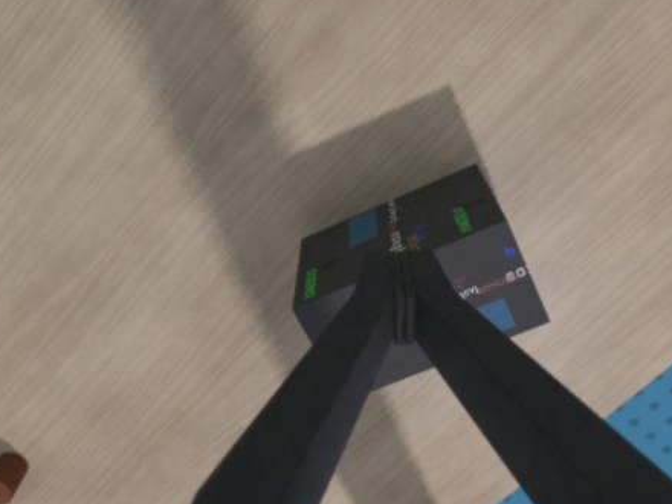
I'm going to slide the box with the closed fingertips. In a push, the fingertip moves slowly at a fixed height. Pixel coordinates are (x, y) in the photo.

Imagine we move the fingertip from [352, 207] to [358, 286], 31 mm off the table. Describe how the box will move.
It slides, and turns counterclockwise by about 30° (seen from above).

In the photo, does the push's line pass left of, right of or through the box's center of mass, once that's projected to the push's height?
Left of it

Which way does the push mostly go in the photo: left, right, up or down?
down
